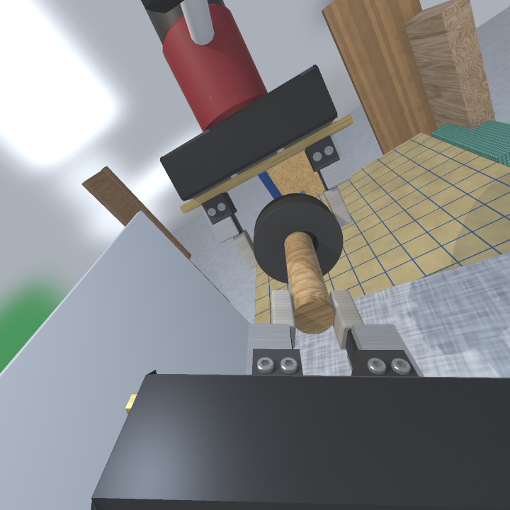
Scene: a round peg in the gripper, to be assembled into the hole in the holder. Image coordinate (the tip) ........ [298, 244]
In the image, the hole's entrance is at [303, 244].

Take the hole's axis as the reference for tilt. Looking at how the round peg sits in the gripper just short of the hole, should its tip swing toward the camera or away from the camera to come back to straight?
Its tip should swing 1.8° away from the camera.

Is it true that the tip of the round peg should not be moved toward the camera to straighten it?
Yes

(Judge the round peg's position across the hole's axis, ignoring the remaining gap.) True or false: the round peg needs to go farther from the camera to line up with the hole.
True

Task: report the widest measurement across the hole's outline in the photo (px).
30 px

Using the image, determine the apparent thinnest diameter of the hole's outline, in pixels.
26 px

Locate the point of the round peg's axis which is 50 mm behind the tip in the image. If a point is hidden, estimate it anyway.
[306, 284]

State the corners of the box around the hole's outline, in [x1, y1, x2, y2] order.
[289, 231, 318, 257]

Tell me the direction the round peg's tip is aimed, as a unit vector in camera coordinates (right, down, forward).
[0.04, -0.47, 0.88]

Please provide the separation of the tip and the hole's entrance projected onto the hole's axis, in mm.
0.5 mm

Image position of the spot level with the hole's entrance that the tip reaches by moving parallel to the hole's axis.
[298, 244]
